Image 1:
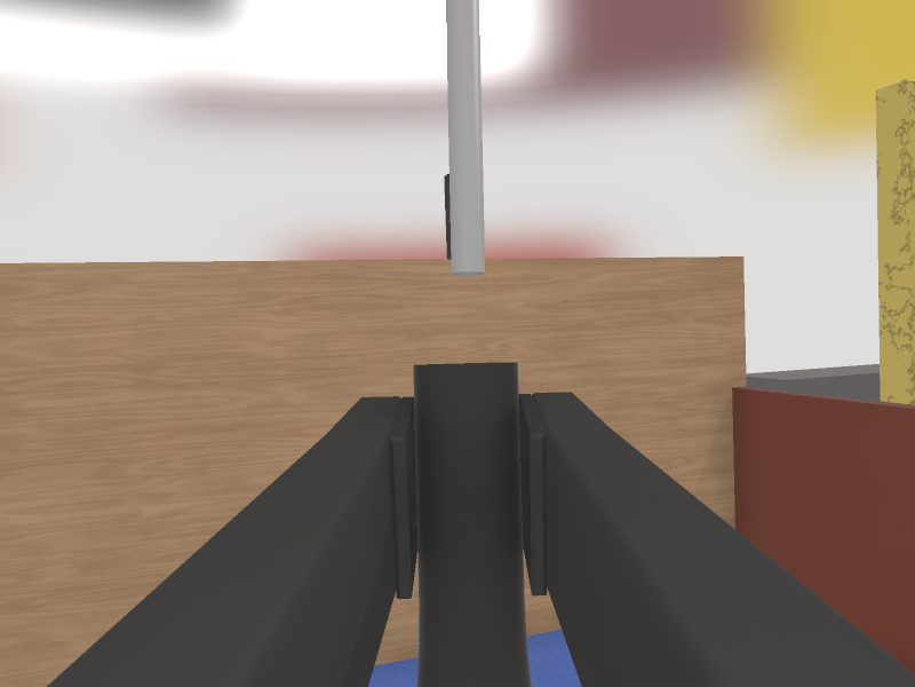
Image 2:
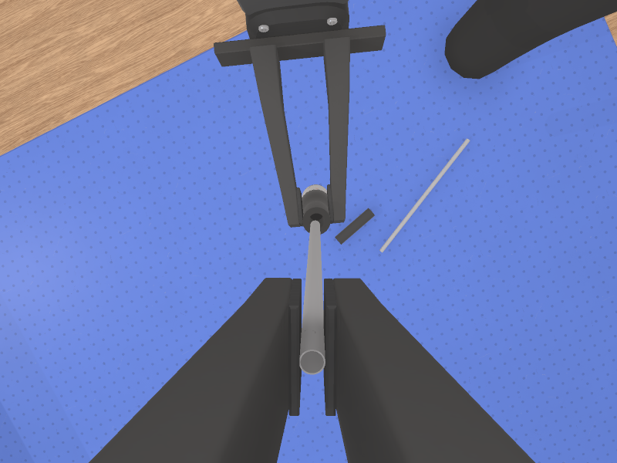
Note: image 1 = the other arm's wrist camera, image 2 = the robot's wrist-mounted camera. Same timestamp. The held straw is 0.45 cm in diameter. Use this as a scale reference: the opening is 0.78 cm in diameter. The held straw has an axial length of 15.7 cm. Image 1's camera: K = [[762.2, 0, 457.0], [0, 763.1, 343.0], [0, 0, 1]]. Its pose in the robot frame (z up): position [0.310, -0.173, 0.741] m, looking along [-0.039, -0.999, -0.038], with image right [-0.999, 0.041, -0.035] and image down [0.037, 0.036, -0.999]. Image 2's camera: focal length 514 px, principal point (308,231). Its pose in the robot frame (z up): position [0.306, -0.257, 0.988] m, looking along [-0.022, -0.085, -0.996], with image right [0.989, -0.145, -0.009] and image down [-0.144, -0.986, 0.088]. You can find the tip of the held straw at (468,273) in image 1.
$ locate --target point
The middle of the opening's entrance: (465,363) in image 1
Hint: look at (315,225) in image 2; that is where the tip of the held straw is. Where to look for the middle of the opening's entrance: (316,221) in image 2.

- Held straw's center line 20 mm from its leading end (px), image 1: (465,125)
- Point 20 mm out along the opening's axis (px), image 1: (461,214)
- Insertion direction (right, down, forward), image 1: [0.03, 1.00, -0.04]
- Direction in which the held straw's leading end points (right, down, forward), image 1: [0.02, 1.00, -0.04]
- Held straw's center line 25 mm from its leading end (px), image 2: (315,234)
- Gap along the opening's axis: 12.0 mm
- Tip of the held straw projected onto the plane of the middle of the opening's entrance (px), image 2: (315,221)
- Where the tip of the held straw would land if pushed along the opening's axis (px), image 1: (470,363)
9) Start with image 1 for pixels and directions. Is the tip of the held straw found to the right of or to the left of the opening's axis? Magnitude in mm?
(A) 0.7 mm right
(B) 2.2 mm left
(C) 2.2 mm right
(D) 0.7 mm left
A
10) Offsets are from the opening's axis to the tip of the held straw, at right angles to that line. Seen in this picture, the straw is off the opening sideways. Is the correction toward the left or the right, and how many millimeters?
Toward the left, 0.7 mm
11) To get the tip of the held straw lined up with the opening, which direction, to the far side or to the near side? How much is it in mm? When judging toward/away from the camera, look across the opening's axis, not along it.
0.1 mm to the near side
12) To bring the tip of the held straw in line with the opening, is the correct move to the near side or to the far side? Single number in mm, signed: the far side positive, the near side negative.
-0.1
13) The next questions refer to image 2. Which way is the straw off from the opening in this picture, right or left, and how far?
Left, 0.7 mm
